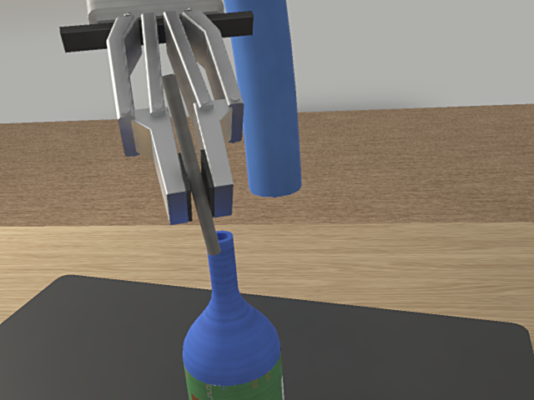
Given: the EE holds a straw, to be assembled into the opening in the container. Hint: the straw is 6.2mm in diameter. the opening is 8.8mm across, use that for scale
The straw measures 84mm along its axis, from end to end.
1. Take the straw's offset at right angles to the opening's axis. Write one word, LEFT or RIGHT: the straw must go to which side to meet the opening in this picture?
RIGHT

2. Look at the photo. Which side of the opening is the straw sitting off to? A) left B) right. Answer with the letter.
A

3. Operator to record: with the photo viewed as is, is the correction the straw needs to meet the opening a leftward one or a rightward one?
Rightward

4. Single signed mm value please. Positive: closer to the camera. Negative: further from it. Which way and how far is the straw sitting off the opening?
17.2

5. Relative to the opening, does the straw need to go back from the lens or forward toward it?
Back from the lens, 17.2 mm.

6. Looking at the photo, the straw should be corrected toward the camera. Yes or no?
No

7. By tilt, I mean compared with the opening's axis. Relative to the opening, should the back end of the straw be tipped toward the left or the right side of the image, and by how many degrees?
Toward the right side, 7 degrees

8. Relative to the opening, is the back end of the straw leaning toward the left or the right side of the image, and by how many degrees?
Toward the left side, 7 degrees
